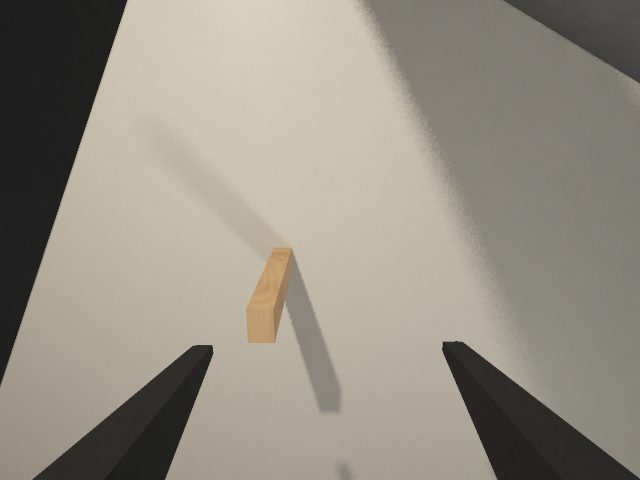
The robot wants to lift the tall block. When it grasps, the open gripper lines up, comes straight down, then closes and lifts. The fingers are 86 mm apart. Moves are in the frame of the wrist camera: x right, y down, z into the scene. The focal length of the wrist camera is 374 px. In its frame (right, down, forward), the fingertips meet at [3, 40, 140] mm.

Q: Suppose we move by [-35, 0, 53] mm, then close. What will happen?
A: The fingers miss it, and close on air.

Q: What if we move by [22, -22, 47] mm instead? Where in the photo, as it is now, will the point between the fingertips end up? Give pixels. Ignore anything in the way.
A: [368, 276]

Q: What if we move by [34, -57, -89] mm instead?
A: [585, 118]
